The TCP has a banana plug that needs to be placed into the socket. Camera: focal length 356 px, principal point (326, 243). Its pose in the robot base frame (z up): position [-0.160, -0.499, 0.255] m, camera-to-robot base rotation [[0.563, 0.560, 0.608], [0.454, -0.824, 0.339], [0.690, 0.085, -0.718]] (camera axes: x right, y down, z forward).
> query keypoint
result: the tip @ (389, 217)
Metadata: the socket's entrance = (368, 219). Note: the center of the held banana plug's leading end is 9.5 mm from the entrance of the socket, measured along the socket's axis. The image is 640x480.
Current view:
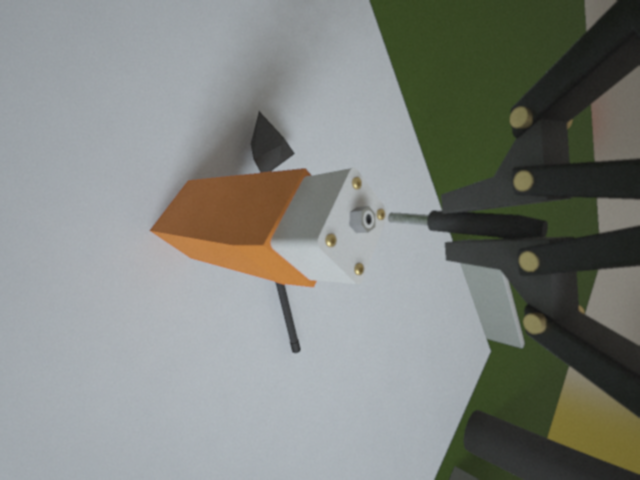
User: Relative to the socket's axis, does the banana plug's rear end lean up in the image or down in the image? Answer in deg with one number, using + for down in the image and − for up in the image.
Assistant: 6

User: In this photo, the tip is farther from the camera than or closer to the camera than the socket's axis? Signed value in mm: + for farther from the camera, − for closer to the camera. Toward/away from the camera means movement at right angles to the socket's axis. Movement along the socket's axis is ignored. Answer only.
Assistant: 0.5

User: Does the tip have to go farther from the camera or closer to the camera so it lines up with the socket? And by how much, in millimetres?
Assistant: Closer, 0.5 mm

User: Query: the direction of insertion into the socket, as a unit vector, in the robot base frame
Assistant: [0.00, -0.11, -0.99]

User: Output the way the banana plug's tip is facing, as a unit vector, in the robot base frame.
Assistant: [-0.01, 0.03, -1.00]

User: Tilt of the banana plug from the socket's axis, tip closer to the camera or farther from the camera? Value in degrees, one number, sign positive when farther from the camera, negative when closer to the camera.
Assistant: 5

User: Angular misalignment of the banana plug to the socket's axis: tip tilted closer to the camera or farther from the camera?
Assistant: Farther

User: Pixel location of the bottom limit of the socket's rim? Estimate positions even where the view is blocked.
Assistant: (369, 225)

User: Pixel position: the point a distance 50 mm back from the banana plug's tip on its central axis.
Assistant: (536, 228)

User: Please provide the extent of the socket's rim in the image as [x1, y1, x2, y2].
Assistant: [365, 213, 372, 225]

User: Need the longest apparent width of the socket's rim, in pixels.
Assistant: 11 px

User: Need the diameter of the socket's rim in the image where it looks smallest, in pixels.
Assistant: 7 px

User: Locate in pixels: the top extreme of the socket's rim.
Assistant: (368, 213)

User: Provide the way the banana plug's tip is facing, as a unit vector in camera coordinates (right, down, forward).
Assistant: [-0.68, -0.12, 0.73]

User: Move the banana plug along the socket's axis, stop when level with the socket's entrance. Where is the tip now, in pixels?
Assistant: (369, 218)

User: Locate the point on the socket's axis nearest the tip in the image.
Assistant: (389, 218)
